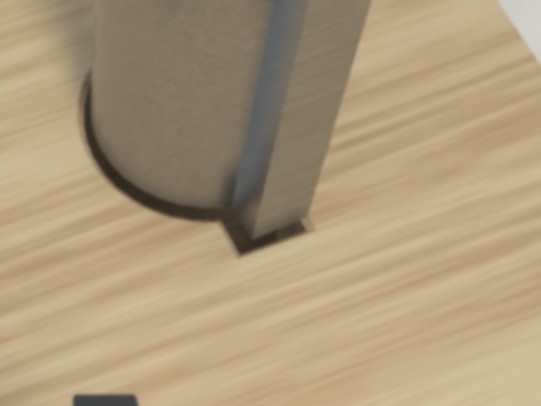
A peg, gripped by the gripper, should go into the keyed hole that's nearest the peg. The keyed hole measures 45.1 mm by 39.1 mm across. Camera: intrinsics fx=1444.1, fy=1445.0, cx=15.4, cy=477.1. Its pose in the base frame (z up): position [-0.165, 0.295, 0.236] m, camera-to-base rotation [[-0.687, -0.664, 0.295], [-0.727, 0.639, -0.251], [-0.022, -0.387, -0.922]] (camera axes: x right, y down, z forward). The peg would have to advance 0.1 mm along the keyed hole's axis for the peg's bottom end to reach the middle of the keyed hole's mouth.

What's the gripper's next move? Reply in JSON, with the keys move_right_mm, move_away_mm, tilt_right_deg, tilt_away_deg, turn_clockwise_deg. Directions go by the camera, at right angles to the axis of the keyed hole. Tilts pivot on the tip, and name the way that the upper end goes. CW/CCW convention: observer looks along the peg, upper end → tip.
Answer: {"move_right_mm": -0.2, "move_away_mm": 0.0, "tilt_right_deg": 0, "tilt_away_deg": 0, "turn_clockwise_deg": 2}
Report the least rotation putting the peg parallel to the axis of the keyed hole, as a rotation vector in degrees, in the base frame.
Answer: [0, 0, 0]
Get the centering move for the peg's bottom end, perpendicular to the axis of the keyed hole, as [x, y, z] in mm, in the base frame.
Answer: [0.2, 0.1, 0.0]
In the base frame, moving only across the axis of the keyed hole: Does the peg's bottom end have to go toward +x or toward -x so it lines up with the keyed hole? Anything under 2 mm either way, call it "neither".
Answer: neither
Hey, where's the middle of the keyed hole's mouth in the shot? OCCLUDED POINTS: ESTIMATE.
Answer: (204, 114)
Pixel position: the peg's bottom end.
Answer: (206, 113)
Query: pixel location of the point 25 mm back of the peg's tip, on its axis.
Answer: (223, 7)
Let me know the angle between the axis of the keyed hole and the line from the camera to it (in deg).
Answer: 37.3°
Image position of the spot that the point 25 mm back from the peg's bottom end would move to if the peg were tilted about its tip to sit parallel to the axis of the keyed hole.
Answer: (223, 7)
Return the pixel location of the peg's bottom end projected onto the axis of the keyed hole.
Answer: (204, 113)
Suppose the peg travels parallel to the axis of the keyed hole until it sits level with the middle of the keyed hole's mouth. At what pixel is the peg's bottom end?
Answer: (205, 114)
